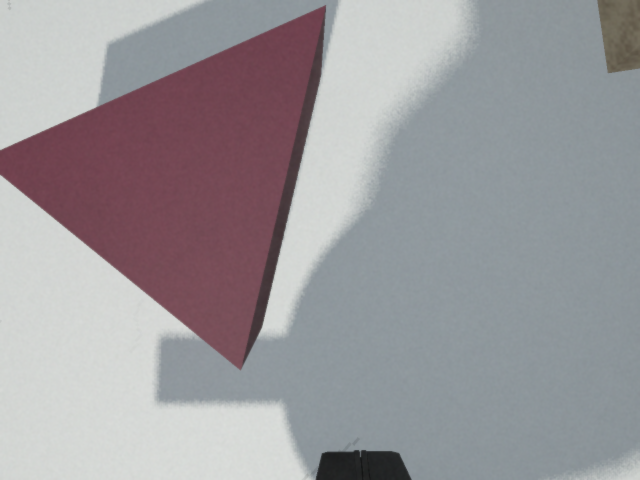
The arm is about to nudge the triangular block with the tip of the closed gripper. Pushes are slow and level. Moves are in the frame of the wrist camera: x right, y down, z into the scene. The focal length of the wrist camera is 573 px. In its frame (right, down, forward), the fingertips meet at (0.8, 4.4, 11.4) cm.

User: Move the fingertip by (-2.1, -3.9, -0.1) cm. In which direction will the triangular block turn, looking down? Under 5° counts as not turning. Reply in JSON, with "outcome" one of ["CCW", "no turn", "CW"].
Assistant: {"outcome": "CW"}
